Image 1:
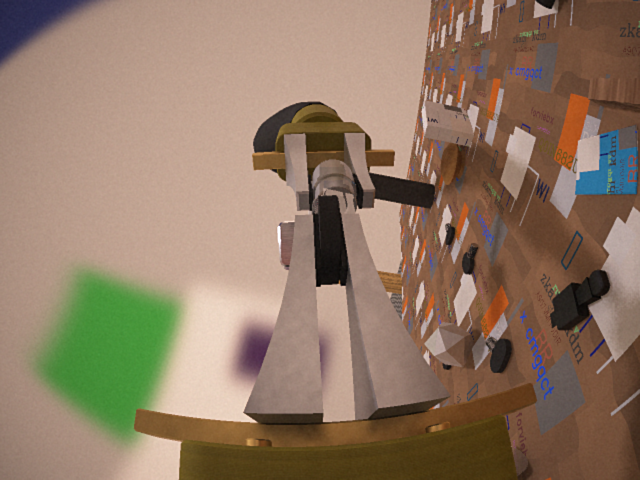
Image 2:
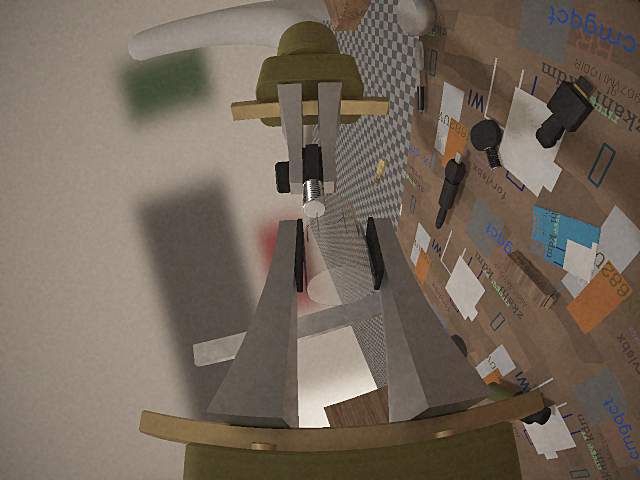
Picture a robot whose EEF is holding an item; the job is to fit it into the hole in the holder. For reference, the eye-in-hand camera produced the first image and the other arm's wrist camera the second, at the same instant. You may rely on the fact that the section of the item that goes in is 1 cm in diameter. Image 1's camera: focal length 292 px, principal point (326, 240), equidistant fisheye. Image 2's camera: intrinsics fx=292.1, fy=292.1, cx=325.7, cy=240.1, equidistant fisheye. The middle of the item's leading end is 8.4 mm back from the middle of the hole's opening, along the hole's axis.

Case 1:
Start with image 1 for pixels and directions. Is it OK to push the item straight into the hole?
No. Swing the item's tail end 2° to the left, pivoting on its leading end. Move the item 5.1 mm to the right and 5.3 mm away from the viewer. Then push it straight in.
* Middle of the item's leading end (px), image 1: (323, 205)
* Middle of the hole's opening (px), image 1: (336, 206)
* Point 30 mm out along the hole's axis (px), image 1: (340, 244)
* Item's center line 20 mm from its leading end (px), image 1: (327, 230)
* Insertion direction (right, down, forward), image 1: [-0.03, -0.55, 0.84]
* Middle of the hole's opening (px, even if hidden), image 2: (329, 213)
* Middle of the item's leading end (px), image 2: (314, 209)
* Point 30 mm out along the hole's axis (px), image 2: (322, 171)
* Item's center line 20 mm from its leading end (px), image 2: (313, 182)
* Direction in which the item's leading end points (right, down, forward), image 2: [0.06, 0.72, -0.69]
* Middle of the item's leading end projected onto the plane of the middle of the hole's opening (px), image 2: (315, 223)
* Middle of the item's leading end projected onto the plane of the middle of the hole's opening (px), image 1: (323, 196)
